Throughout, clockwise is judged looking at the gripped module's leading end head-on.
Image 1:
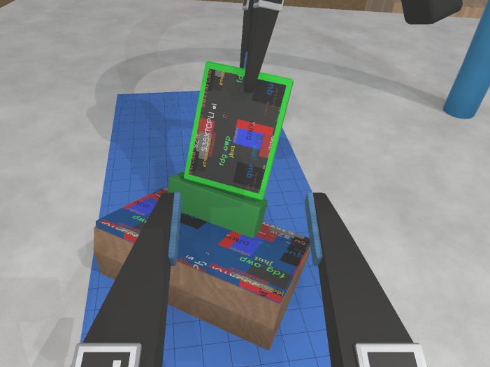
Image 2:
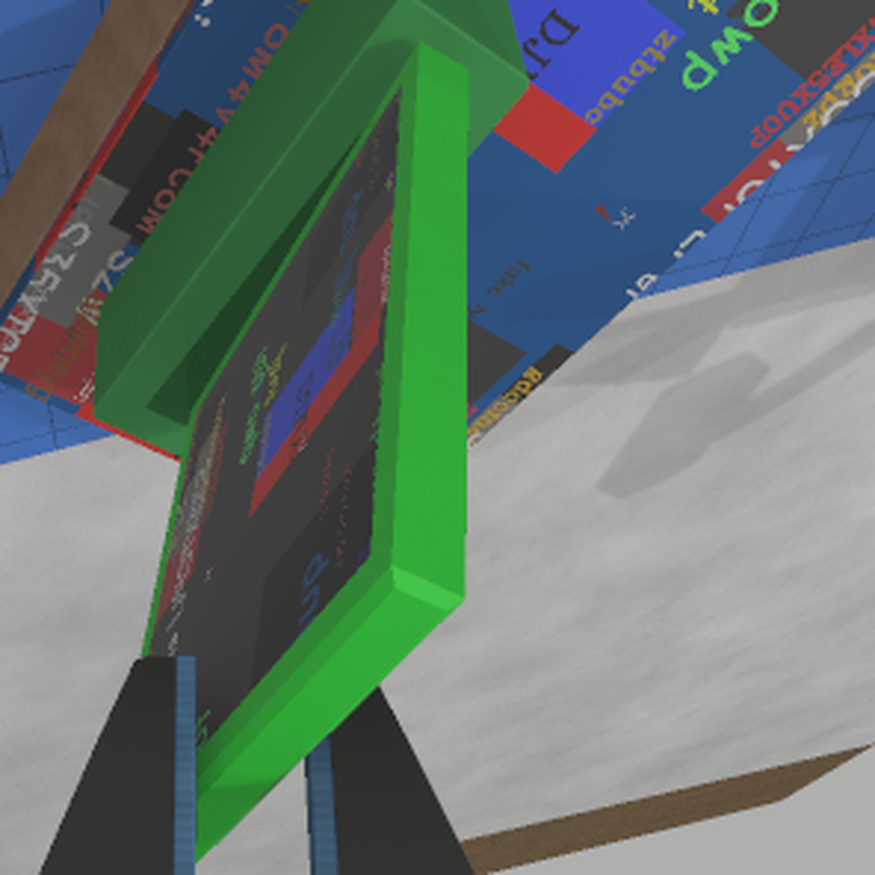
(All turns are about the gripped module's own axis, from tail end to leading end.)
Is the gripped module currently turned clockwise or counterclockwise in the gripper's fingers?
counterclockwise
